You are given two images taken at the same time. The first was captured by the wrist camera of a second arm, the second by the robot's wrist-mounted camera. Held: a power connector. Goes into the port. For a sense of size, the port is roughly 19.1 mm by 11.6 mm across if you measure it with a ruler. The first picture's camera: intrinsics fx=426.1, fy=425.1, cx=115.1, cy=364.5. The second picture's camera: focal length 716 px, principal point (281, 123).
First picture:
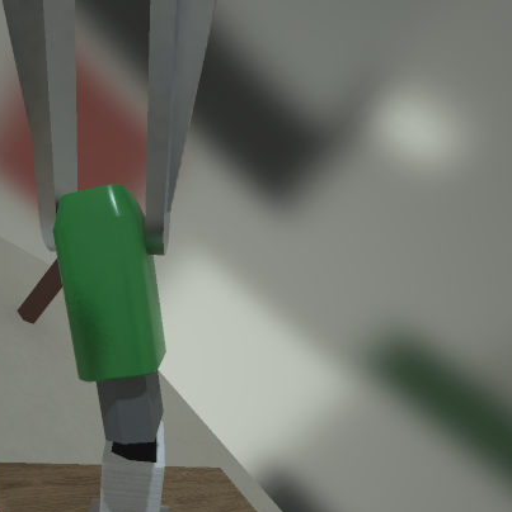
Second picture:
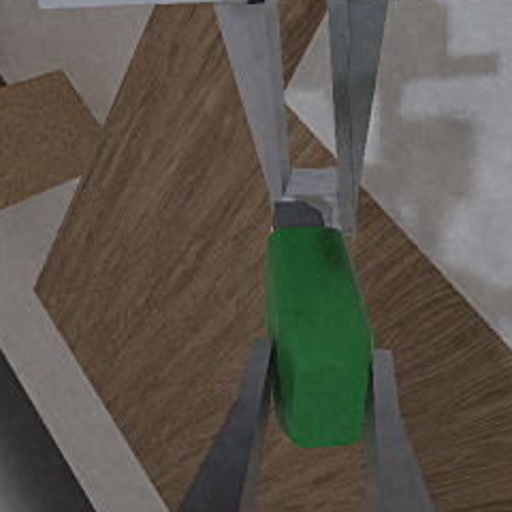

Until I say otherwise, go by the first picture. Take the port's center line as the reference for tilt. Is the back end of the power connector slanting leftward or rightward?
It slants leftward.

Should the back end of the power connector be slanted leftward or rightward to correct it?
It should be slanted rightward.

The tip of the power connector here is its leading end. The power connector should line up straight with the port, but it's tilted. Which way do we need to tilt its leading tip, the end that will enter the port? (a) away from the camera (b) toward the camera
a

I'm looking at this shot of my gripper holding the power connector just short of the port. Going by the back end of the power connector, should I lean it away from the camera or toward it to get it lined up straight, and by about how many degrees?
Toward the camera, 11°

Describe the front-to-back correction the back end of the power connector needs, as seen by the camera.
Leaning toward the camera

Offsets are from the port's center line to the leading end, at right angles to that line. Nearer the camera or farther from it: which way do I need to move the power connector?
Farther from it.

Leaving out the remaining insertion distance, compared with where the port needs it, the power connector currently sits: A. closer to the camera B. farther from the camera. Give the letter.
A

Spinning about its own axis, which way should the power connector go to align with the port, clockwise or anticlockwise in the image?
It should go anticlockwise.

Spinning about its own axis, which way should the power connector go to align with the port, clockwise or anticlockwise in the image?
It should go anticlockwise.

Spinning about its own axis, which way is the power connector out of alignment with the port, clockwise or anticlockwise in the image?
It's out clockwise.
